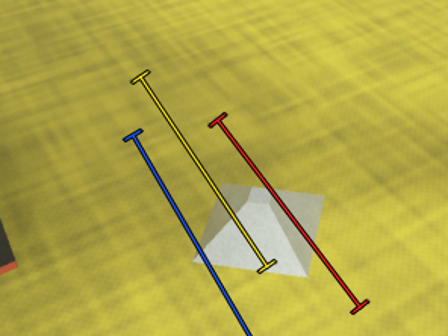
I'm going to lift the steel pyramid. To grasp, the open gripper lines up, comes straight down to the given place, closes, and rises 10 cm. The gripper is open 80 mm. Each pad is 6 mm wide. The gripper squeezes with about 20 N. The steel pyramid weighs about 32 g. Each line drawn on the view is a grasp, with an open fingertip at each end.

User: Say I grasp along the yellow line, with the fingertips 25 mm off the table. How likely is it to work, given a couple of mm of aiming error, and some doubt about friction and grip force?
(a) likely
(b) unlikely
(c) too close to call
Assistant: b
